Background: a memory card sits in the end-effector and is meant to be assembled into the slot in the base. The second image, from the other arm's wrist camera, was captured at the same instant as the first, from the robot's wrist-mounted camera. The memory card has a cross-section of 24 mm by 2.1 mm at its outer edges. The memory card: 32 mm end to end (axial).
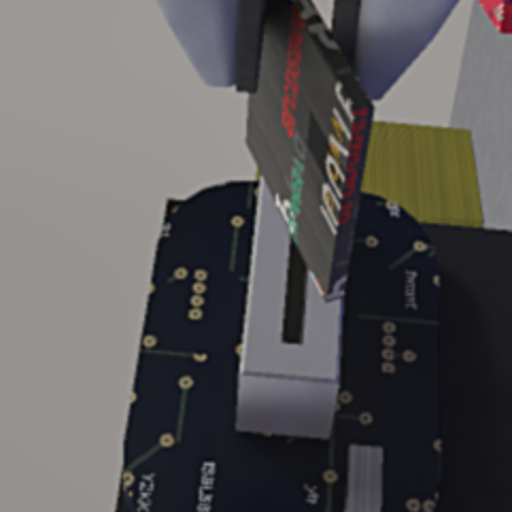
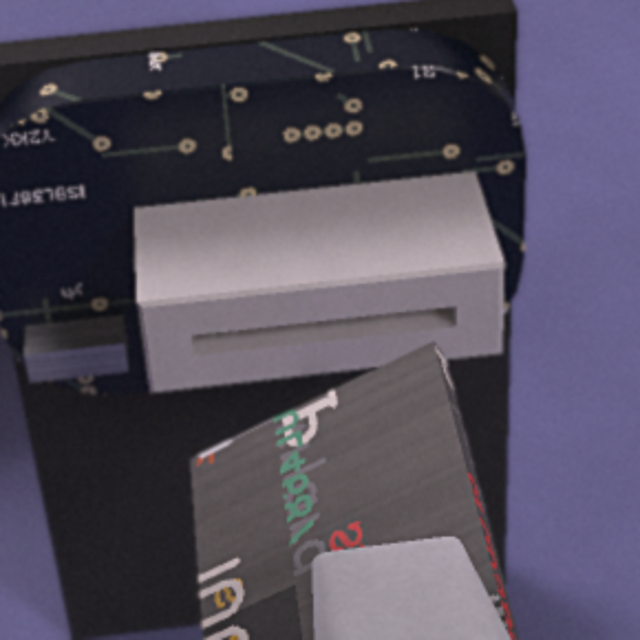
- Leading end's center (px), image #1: [292, 217]
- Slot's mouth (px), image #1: [299, 256]
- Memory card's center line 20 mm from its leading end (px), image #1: [304, 102]
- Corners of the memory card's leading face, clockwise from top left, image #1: [245, 143], [261, 139], [343, 298], [325, 304]
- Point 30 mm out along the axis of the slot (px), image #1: [317, 93]
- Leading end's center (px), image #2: [315, 406]
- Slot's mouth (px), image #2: [324, 331]
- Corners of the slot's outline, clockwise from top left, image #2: [190, 335], [456, 306], [456, 326], [193, 355]
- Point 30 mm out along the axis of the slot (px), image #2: [371, 601]
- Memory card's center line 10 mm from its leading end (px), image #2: [330, 496]
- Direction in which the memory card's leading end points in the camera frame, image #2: [-0.10, -0.54, 0.84]
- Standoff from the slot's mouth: 10.5 mm
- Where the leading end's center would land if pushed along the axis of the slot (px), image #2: [302, 322]
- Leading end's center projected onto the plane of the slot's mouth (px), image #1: [286, 269]
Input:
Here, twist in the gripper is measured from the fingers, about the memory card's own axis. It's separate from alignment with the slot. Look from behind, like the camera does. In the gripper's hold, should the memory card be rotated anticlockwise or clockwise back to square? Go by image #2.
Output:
It should be rotated clockwise by 27 degrees.
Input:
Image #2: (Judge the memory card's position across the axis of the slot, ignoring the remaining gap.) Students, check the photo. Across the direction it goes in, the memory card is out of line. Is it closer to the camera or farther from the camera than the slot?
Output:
Closer
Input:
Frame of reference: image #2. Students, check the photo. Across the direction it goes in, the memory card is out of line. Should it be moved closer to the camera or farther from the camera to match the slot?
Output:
Farther
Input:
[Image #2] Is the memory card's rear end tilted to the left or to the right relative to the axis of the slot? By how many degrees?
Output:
0 degrees
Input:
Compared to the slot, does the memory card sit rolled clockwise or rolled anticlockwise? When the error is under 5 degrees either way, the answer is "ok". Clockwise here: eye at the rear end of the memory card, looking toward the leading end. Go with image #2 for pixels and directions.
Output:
Anticlockwise
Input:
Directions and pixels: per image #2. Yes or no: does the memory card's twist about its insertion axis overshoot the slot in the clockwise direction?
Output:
No
